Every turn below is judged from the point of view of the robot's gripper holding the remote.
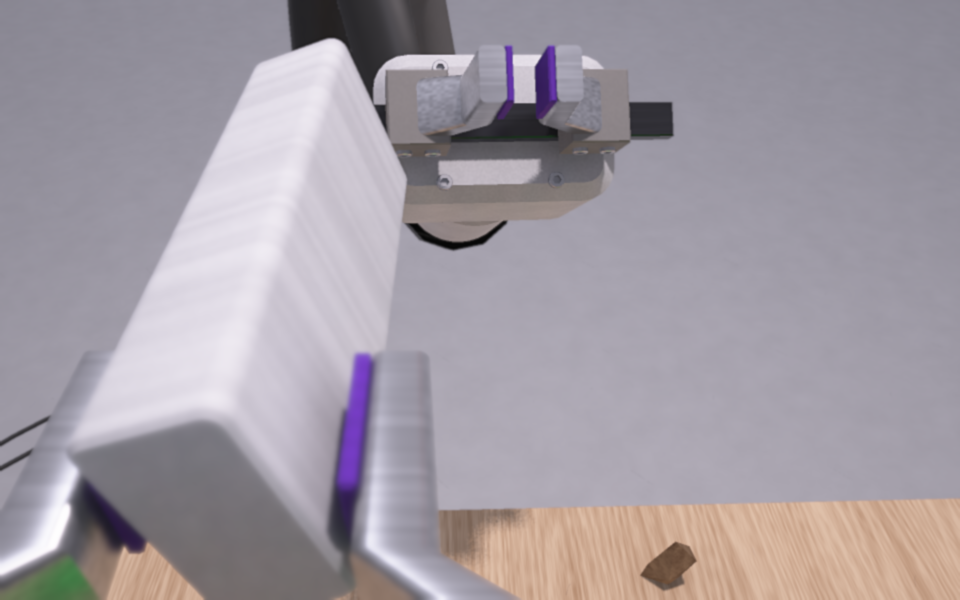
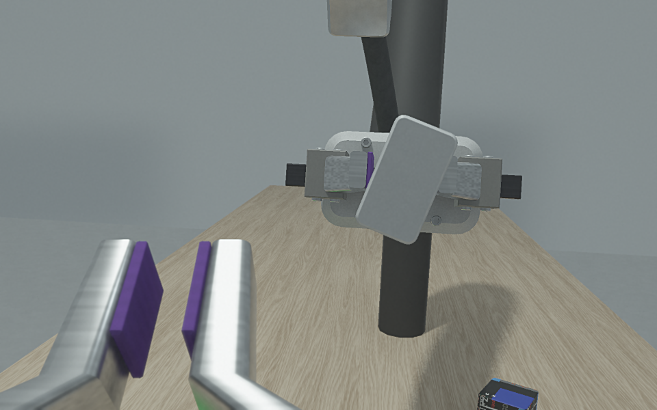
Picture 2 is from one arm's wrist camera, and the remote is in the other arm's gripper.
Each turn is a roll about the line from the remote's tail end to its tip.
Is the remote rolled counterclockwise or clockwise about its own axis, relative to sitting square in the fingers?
Counterclockwise

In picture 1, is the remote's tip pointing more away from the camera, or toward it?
Away

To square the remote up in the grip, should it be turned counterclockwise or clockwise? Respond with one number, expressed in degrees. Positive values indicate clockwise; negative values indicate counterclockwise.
+19.3
